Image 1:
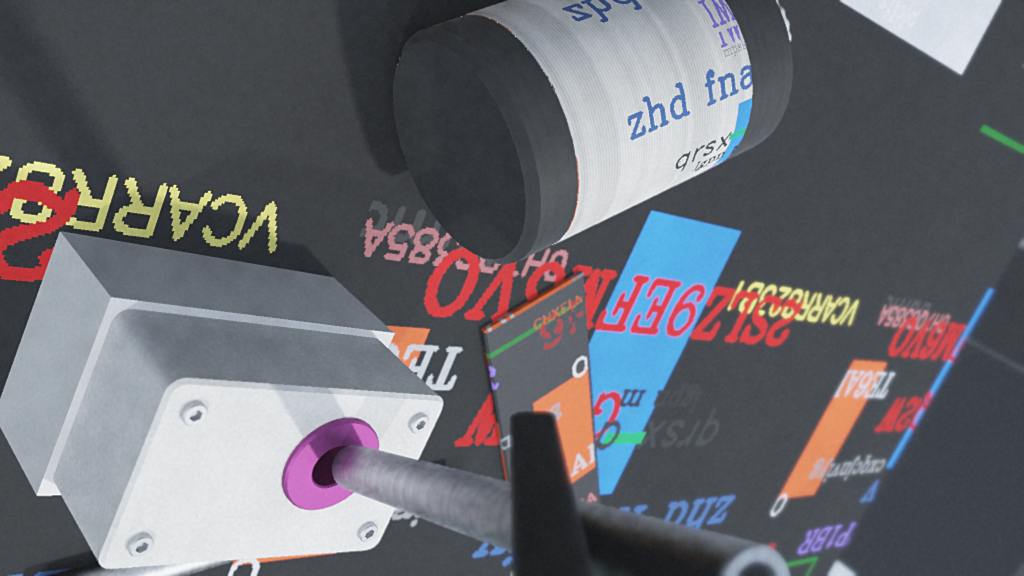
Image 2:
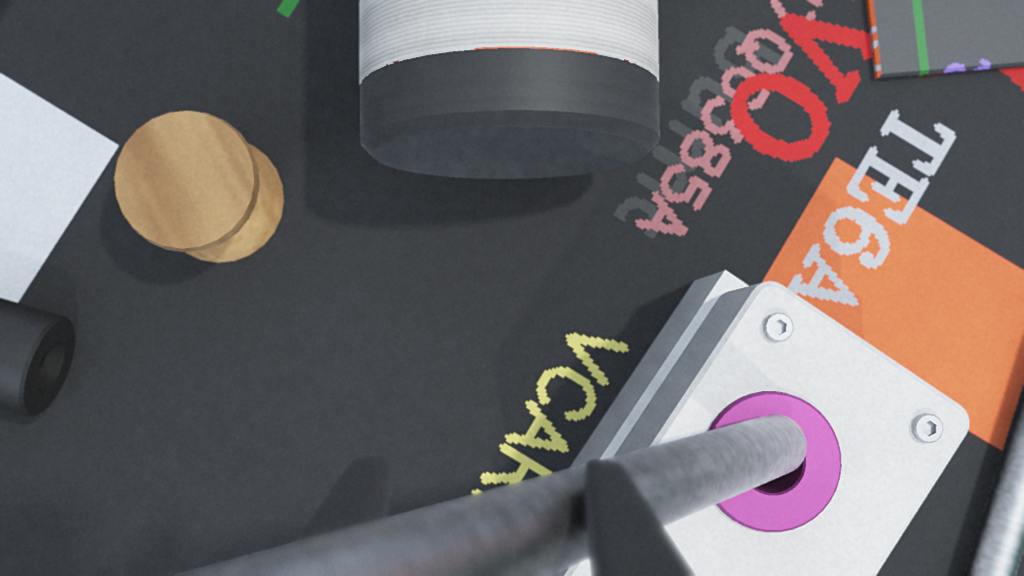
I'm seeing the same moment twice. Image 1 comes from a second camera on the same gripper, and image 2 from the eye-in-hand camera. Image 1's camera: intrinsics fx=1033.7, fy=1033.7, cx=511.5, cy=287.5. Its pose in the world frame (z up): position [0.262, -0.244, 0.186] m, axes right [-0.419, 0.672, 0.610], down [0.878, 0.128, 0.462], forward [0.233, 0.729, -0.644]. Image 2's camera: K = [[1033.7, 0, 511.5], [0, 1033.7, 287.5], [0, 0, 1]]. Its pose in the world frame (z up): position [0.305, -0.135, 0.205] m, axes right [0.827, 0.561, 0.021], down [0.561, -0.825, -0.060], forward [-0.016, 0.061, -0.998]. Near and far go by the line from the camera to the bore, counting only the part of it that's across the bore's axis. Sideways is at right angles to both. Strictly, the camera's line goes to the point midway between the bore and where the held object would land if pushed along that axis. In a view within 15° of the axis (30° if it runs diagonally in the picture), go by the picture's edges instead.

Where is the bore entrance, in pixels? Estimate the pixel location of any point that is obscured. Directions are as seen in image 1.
(334, 467)
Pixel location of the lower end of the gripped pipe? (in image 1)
(354, 467)
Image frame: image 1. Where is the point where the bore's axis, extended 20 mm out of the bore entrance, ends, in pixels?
(394, 535)
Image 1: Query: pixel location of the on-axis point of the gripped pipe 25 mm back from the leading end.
(404, 483)
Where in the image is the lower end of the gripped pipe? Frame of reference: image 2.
(776, 444)
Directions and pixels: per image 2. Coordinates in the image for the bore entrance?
(773, 462)
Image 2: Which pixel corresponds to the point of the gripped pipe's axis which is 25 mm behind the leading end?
(704, 469)
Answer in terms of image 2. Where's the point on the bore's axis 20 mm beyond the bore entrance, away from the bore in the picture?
(819, 480)
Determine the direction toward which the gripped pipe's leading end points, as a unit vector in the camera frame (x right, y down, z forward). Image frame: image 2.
[0.55, 0.01, 0.84]
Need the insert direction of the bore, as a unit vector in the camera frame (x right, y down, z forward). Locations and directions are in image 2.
[-0.02, 0.06, 1.00]
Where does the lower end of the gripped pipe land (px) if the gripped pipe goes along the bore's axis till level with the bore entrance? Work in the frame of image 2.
(771, 442)
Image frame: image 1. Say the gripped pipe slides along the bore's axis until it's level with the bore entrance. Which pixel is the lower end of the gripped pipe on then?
(347, 459)
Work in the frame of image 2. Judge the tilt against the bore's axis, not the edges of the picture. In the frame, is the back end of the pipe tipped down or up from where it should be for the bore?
down
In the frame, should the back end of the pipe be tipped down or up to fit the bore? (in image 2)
up
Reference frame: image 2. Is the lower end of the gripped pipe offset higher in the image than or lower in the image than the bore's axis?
Higher
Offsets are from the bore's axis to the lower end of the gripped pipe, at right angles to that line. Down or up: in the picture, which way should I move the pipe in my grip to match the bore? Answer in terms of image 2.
down
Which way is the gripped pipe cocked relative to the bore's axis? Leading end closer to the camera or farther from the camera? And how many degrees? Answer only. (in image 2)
32.2° farther
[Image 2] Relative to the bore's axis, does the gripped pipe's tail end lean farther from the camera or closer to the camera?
Closer
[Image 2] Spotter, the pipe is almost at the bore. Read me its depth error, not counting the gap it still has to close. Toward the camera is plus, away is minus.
+1.0 mm
